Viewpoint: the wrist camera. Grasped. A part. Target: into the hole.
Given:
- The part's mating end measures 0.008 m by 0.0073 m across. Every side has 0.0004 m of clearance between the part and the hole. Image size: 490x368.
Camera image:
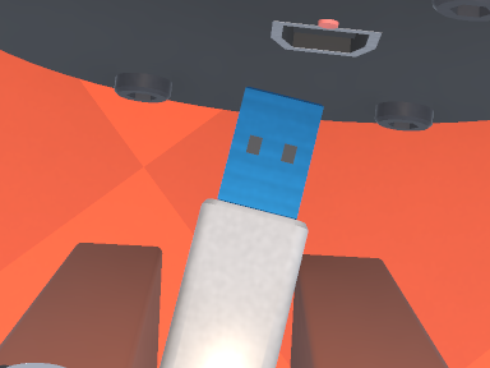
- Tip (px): [283, 102]
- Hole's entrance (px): [323, 40]
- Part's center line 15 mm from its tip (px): [248, 245]
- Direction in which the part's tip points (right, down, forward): [0.25, -0.94, 0.25]
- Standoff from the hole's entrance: 7.0 mm
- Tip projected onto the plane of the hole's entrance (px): [290, 36]
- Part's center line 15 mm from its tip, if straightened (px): [268, 249]

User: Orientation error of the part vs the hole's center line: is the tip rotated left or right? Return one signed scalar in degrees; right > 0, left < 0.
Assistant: 7.8

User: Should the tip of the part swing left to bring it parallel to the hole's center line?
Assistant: Yes

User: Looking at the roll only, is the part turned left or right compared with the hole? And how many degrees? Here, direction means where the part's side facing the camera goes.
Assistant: 0.0°
